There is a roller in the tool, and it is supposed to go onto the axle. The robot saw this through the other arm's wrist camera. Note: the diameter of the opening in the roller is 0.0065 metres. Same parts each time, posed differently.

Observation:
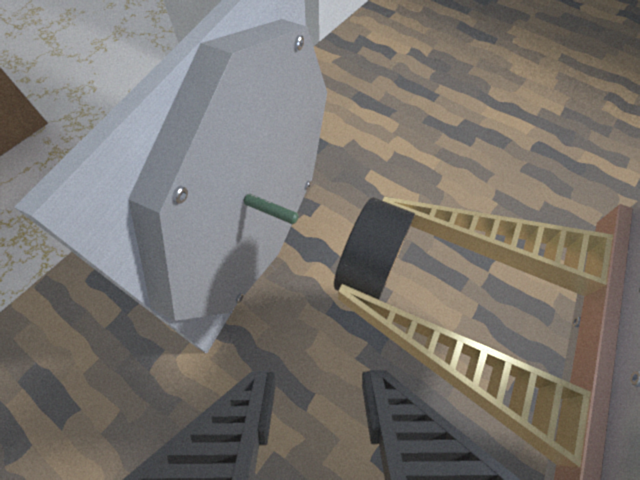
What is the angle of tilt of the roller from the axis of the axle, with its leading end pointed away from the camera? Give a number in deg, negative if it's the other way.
0.1
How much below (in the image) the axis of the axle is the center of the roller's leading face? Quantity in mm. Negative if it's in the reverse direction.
0
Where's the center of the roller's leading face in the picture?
(353, 243)

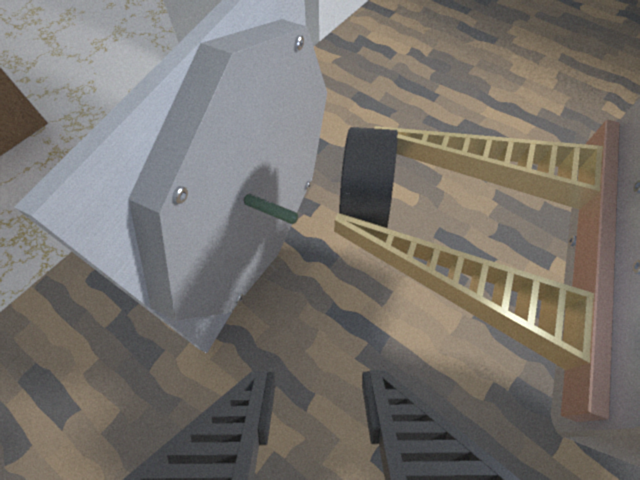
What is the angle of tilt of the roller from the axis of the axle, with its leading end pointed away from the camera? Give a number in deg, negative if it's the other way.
-6.2
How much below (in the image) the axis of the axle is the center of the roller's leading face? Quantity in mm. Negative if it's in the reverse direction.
-25
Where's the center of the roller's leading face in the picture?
(345, 179)
